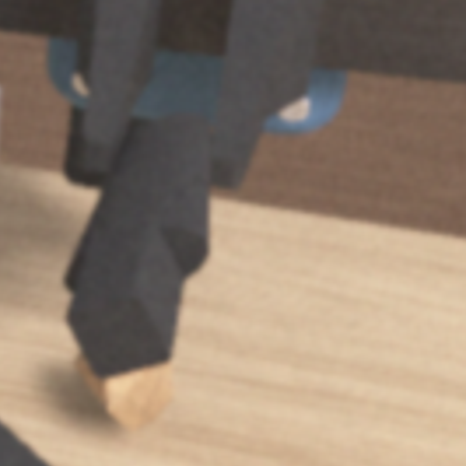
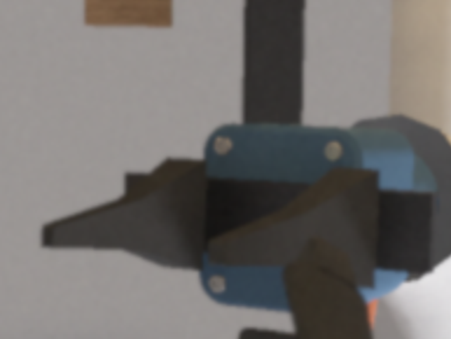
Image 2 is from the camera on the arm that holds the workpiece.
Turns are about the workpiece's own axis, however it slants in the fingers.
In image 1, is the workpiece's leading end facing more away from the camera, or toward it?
toward
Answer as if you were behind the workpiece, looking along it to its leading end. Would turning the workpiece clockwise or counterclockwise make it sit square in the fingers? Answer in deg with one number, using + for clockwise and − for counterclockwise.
-30
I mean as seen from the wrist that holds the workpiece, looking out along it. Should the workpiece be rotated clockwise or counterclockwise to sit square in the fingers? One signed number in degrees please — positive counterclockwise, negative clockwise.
30
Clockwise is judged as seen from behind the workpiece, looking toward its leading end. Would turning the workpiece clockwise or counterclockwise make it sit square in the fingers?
counterclockwise
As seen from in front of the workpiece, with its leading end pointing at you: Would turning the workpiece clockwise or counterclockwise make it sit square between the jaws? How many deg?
clockwise, 30°
